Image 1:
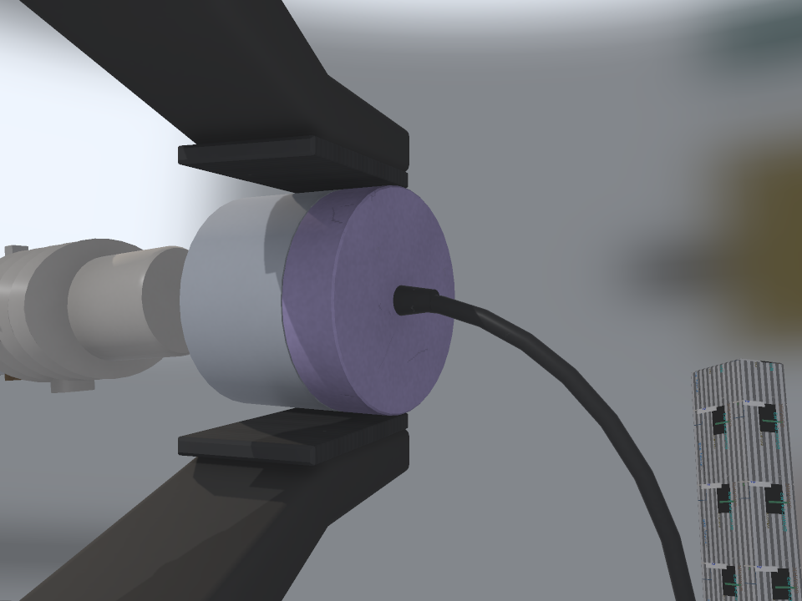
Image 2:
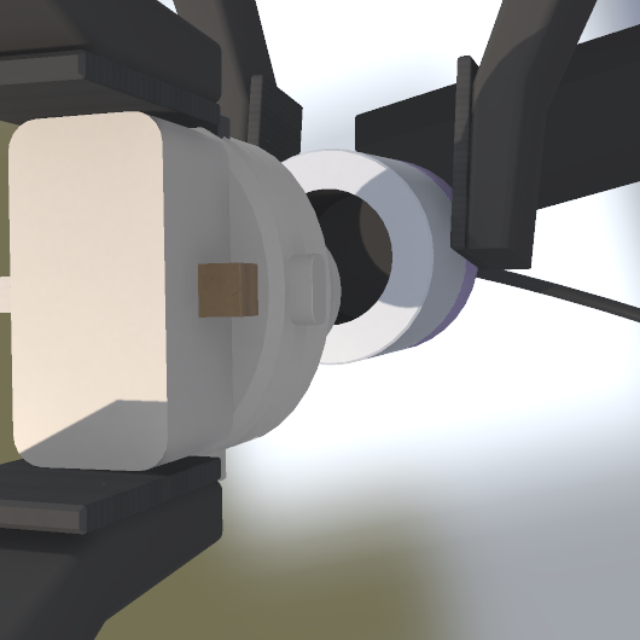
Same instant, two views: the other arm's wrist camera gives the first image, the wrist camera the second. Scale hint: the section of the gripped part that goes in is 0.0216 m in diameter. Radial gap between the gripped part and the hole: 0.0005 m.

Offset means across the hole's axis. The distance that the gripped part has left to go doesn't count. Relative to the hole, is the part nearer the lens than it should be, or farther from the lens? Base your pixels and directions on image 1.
Farther
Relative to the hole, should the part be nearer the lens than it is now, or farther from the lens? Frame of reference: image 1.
Nearer
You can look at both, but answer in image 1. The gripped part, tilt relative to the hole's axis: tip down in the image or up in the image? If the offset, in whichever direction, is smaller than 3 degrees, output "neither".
Up
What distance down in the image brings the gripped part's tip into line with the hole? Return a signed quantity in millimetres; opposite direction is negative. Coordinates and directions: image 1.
0
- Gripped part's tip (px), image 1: [182, 300]
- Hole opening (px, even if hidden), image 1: [254, 300]
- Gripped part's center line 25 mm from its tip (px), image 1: [94, 310]
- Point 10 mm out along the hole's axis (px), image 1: [213, 300]
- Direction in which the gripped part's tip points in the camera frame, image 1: [0.86, -0.08, -0.50]
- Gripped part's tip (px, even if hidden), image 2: [272, 291]
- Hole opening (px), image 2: [326, 257]
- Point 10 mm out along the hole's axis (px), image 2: [304, 257]
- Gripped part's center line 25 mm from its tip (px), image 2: [211, 291]
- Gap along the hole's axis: 23 mm
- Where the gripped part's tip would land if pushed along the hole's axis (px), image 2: [326, 287]
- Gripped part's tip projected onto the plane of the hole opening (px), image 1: [273, 300]
